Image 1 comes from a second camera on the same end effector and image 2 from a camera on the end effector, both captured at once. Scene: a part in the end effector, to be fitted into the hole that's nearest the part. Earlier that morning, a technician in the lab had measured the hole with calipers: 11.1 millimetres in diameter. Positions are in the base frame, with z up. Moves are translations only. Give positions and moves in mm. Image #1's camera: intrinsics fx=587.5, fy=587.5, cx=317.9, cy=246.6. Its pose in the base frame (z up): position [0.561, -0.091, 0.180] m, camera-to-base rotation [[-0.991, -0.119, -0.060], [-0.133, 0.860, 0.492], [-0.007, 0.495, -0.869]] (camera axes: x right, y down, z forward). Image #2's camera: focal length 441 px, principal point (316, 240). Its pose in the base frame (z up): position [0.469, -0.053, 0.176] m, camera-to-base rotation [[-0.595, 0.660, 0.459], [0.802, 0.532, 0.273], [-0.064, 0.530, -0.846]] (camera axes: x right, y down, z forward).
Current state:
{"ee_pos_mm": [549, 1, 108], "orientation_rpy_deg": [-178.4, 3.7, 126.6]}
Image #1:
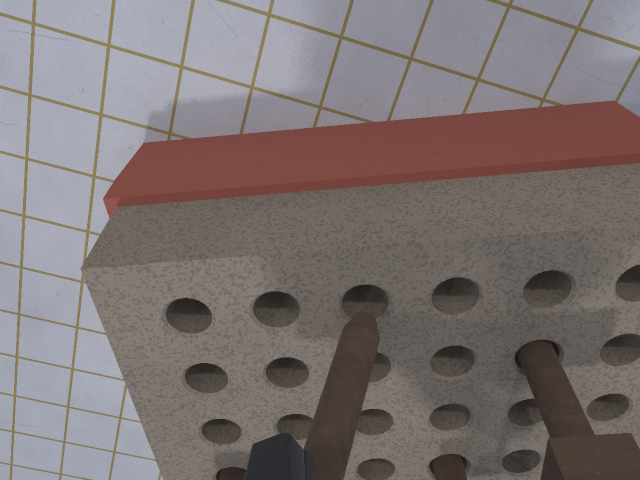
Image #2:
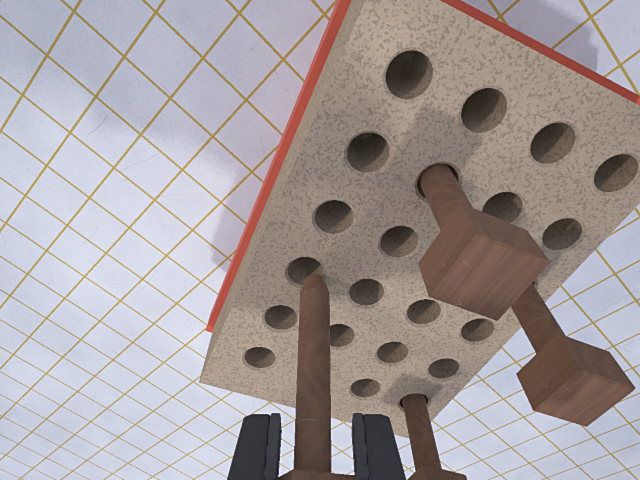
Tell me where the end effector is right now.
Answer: [549, 1, 108]
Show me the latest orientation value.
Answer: [-178.4, 3.7, 126.6]
